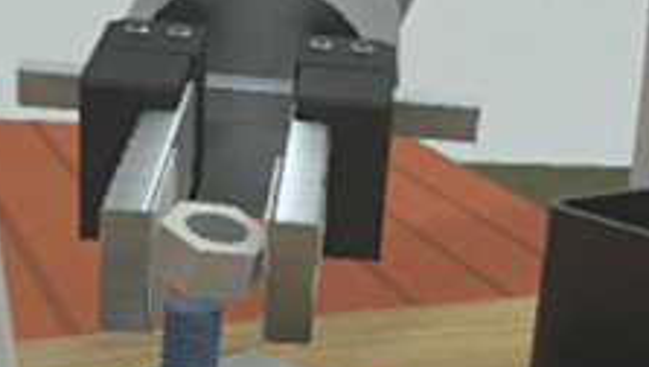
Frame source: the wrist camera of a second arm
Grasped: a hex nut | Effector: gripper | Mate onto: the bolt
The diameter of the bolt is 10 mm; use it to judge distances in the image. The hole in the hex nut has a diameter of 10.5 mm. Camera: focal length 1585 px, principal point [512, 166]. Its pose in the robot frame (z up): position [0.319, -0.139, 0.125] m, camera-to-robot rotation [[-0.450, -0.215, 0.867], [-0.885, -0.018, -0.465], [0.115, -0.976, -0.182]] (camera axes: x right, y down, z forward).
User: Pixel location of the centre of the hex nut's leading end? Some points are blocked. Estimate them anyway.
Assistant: [205, 273]
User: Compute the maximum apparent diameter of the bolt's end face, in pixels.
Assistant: 59 px
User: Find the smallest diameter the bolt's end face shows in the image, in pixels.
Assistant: 17 px
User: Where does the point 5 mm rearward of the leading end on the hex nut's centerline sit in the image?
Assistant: [212, 246]
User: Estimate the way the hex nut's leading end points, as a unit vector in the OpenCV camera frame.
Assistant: [-0.29, 0.88, 0.36]
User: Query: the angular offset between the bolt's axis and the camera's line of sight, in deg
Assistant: 73.6°
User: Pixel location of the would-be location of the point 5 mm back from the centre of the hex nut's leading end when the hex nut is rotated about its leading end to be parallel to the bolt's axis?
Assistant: [208, 243]
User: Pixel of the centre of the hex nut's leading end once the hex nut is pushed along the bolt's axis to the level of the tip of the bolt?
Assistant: [202, 304]
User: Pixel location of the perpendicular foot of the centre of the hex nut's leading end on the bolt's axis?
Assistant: [197, 271]
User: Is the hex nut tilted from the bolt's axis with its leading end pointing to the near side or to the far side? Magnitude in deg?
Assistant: far side, 13.1°
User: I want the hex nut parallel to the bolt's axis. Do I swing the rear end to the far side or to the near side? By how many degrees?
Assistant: far side, 13.1°
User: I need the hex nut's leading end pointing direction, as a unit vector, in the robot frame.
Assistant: [0.26, 0.07, -0.96]
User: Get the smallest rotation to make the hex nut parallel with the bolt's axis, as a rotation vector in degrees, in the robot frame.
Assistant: [-4, 15, 0]
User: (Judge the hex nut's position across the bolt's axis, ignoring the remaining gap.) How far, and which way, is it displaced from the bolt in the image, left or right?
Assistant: 1.4 mm right
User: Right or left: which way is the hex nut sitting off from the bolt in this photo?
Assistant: right
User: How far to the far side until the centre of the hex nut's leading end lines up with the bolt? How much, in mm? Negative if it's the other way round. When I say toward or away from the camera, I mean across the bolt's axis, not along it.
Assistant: 0.7
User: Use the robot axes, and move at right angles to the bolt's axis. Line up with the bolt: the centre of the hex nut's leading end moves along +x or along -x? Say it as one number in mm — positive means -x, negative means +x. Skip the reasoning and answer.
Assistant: -1.1
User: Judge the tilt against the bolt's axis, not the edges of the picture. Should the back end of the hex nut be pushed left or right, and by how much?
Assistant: Left, 8.4°
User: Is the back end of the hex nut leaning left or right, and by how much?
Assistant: Right, 8.4°
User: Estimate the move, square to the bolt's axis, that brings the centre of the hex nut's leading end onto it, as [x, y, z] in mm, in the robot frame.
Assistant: [1.1, 1.1, 0.0]
